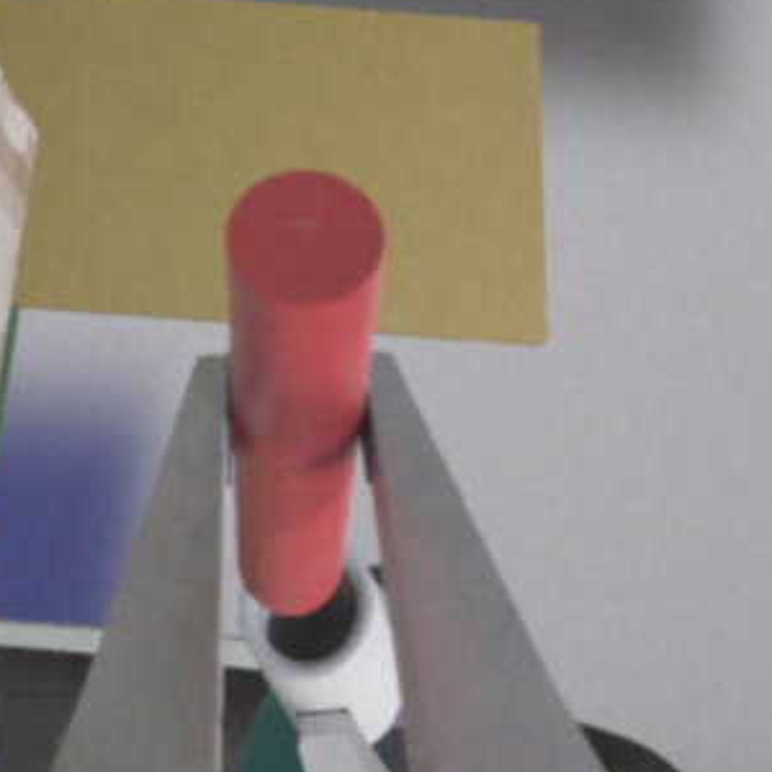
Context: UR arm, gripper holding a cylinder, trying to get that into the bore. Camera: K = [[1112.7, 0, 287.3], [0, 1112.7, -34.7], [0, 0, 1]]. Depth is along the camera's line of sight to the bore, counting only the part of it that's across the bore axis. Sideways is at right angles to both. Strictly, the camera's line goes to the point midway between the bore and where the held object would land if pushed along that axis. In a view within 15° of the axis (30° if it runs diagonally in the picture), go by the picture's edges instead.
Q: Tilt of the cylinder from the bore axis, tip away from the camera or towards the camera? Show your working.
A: Tip at [289, 556]
50 mm back along its center line: [296, 417]
If it were straight, that would be at [224, 414]
The difference has a component of 33.6 px towards the camera
At about 6.71 px/mm, that's 33.6 / 6.71 = 5.0 mm
Its rear end leans asin(5.0 / 50) = 6° that way, so its tip points away from the camera
Answer: away

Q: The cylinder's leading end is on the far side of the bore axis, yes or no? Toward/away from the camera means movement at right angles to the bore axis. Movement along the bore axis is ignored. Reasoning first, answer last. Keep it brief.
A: Tip at [289, 556], bore at [306, 602]
Gap along the axis ≈ 15.6 mm
Pushed straight in, it lands at [305, 591]
Its miss has a component of 9.5 px away from the camera
Scale that way ≈ 5.93 px/mm
Offset = 9.5 / 5.93 = 1.6 mm
Answer: yes

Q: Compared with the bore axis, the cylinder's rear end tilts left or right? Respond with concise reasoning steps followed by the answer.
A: Tip at [289, 556]
50 mm back along its center line: [296, 417]
If it were straight, that would be at [224, 414]
The difference has a component of 63.6 px right
At about 7.39 px/mm, that's 63.6 / 7.39 = 8.6 mm
Its rear end leans asin(8.6 / 50) = 10° that way, so its tip points left
Answer: right

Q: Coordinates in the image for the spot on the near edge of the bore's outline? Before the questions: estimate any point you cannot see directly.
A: [329, 652]

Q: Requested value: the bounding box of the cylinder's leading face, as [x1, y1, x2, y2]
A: [237, 502, 342, 614]

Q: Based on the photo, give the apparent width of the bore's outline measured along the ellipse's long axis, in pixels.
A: 113

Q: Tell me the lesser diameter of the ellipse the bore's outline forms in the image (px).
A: 100

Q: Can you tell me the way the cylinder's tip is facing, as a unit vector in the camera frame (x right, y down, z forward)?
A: [-0.02, 0.74, 0.67]

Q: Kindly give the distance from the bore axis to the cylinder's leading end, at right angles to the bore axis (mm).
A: 1.8
